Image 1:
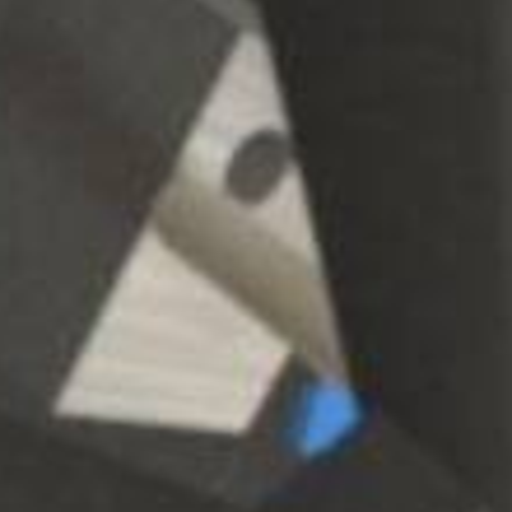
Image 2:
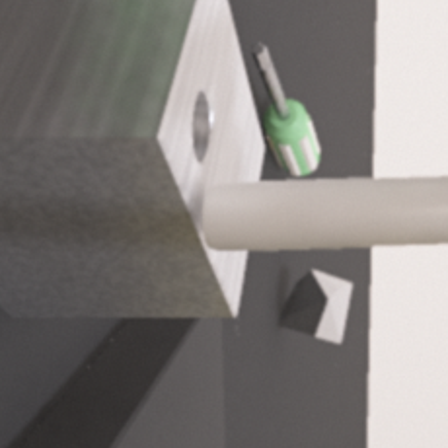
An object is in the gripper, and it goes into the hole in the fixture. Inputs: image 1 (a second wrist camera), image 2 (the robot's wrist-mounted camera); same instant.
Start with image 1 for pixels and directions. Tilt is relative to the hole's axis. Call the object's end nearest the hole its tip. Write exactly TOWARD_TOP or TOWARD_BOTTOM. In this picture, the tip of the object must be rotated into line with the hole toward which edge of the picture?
TOWARD_TOP
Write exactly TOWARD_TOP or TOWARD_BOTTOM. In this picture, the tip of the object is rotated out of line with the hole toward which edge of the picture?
TOWARD_BOTTOM
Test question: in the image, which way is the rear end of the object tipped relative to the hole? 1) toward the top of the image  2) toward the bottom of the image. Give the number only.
1
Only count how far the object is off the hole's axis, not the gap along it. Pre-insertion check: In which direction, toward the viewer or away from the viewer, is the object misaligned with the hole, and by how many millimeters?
Toward the viewer, 7 mm
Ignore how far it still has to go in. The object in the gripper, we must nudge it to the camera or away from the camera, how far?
Away from the camera, 7 mm.
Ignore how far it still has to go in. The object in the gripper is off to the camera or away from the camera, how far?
To the camera, 7 mm.
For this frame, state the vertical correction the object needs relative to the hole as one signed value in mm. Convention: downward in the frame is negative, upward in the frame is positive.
+8 mm
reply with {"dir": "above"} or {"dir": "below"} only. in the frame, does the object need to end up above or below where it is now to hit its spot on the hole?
{"dir": "above"}
